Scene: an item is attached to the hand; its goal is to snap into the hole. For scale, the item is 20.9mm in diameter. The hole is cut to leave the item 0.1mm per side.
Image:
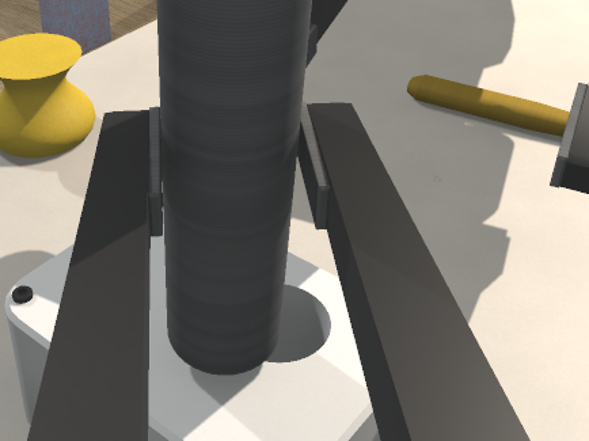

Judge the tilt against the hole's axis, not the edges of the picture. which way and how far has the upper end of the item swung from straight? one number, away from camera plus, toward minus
-6.9°
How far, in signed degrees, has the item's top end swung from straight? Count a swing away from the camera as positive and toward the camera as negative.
-6.9°
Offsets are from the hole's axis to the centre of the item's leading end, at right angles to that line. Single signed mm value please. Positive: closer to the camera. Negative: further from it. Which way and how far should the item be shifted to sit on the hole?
-6
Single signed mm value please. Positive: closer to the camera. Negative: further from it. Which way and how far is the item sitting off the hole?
6
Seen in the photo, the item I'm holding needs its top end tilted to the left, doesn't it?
Yes
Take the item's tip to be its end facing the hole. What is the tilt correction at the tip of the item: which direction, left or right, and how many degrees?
Right, 1.8°
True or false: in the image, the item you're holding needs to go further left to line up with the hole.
False
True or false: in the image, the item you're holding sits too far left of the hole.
True
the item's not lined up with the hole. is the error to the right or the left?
to the left
